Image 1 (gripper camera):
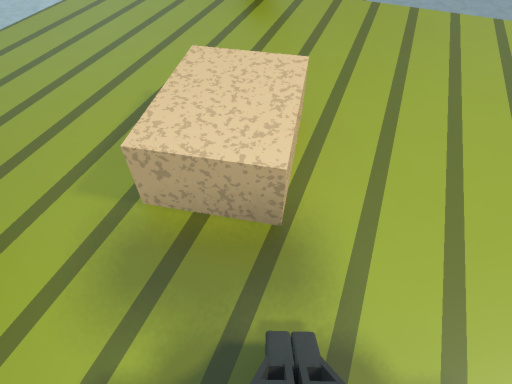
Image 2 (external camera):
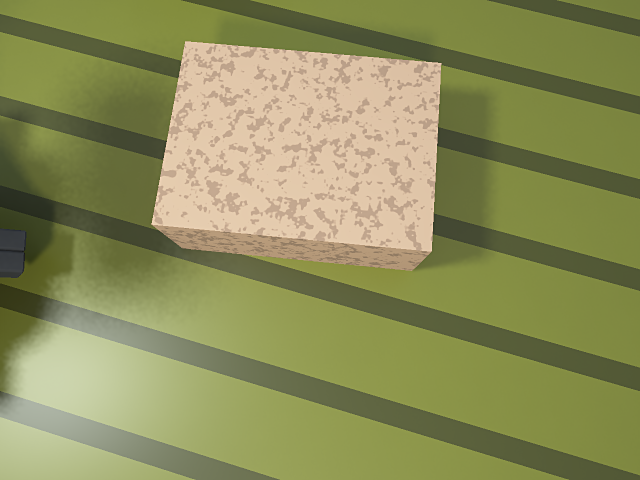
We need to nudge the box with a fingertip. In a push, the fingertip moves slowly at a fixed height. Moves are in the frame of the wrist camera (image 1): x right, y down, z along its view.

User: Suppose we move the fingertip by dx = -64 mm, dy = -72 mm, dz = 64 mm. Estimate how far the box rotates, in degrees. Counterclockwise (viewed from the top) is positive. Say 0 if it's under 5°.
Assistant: -32

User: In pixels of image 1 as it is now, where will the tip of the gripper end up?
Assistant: (151, 146)

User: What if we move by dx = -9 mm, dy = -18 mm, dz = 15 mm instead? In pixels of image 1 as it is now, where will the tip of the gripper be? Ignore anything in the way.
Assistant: (260, 279)

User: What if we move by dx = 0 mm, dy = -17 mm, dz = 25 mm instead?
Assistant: (283, 273)

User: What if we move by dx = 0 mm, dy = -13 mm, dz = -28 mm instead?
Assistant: (301, 349)
